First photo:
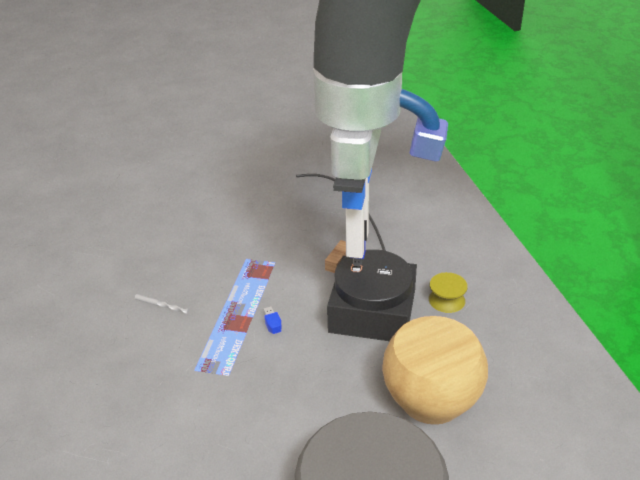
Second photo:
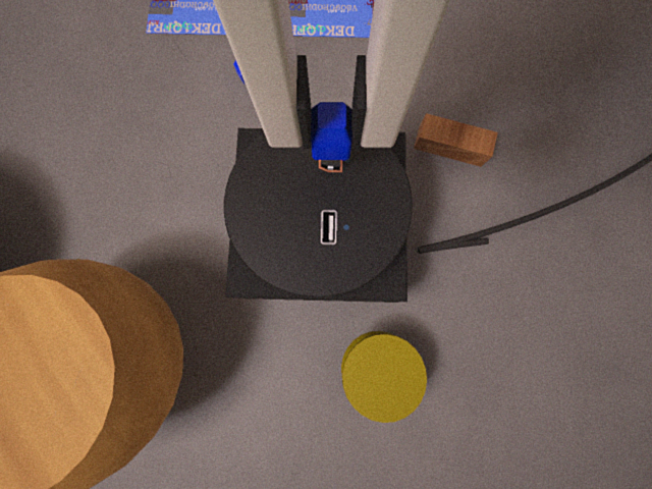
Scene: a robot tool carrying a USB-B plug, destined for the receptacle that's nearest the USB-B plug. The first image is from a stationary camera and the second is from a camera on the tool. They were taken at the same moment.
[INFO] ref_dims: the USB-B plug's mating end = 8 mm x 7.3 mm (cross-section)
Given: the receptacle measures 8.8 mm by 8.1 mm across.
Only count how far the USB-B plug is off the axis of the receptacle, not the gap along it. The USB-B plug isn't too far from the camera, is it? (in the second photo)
No, it isn't.
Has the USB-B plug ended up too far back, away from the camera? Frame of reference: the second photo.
No
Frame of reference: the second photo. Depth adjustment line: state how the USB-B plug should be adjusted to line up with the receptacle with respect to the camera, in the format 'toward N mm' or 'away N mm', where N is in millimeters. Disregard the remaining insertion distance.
away 1.2 mm
